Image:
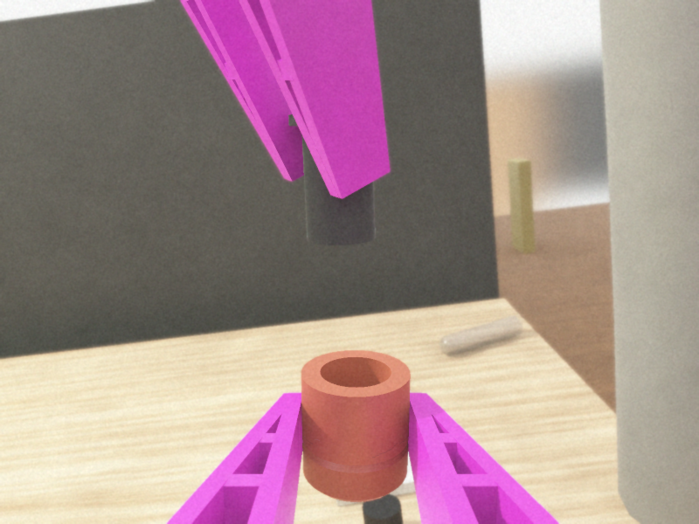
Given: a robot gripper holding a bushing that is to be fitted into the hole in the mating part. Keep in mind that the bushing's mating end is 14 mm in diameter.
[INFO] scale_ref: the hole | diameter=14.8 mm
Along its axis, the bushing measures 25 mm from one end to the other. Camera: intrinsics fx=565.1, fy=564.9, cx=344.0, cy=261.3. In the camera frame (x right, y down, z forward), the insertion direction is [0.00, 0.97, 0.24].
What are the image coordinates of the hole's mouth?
x=355, y=371
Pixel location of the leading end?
x=341, y=238
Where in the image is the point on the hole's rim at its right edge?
x=391, y=371
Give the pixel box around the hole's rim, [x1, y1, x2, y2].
[320, 357, 391, 387]
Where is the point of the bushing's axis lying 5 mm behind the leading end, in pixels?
x=340, y=214
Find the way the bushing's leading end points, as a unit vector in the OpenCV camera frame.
[0.03, 0.98, 0.22]
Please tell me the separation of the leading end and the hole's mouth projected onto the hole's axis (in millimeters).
27.0 mm
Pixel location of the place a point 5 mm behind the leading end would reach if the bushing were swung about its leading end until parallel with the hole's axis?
x=341, y=214
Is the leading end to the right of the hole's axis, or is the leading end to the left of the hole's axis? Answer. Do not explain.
Left
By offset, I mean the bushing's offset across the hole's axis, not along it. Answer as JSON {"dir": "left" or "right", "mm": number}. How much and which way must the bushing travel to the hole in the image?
{"dir": "right", "mm": 3.0}
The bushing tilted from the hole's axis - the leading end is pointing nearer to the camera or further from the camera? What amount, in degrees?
Nearer, 1 degree
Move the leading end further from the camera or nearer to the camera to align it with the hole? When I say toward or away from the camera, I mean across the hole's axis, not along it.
Nearer
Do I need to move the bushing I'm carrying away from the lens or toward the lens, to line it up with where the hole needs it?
I need to move it toward the lens.
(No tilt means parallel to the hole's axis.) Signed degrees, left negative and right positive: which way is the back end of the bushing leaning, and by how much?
-2°
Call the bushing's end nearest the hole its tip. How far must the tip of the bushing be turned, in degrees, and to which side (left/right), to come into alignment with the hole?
2 degrees, left
